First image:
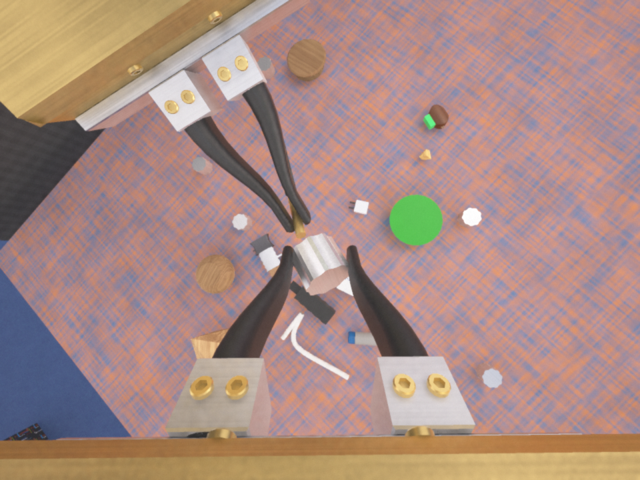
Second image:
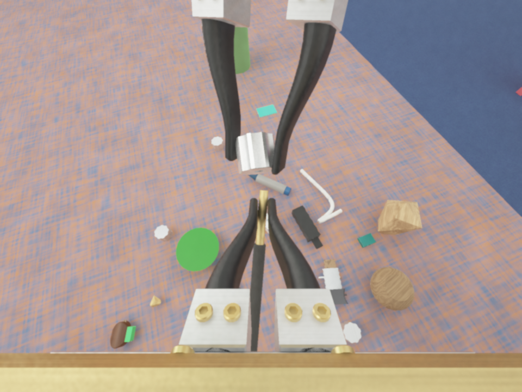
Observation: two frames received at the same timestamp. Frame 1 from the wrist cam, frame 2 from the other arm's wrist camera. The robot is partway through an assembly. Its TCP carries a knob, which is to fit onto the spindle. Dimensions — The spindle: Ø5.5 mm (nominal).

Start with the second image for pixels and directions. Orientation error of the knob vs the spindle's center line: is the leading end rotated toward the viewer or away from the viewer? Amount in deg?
6° toward

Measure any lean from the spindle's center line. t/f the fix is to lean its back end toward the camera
true

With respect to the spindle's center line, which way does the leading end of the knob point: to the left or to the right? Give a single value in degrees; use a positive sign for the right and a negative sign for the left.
12

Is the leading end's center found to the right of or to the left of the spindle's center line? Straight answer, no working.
Left

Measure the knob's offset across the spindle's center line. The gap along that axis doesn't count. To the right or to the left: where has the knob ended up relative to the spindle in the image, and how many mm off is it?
To the left, 4 mm
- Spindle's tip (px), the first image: (301, 235)
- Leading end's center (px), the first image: (311, 248)
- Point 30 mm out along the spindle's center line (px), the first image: (312, 284)
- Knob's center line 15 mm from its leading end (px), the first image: (324, 272)
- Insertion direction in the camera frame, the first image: [-0.23, -0.78, 0.58]
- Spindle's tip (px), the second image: (264, 190)
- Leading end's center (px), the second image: (258, 171)
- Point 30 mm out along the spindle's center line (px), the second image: (268, 141)
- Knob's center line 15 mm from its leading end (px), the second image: (255, 147)
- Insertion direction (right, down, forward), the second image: [-0.08, 1.00, 0.04]
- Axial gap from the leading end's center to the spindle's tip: 11 mm
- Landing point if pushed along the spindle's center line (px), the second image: (257, 189)
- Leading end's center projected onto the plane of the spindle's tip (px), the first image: (307, 231)

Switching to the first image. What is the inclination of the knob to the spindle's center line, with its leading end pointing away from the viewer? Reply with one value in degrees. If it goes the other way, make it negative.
-2
